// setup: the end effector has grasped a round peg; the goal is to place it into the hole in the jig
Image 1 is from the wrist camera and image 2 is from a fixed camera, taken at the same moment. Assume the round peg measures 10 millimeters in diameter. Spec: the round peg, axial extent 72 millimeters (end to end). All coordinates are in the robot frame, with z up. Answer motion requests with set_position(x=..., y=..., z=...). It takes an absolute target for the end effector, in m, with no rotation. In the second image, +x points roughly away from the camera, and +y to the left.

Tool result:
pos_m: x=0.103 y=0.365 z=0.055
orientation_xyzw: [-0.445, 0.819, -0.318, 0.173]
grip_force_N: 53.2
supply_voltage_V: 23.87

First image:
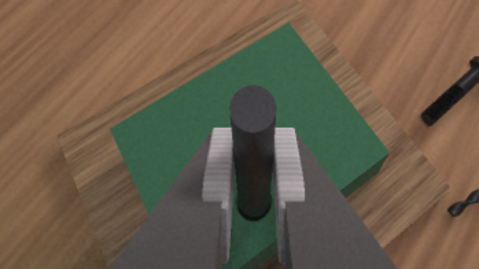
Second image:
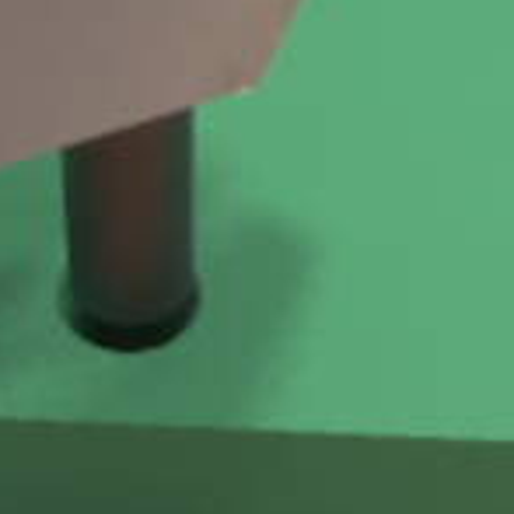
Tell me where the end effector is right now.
x=0.103 y=0.365 z=0.055
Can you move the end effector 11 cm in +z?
set_position(x=0.103, y=0.365, z=0.165)
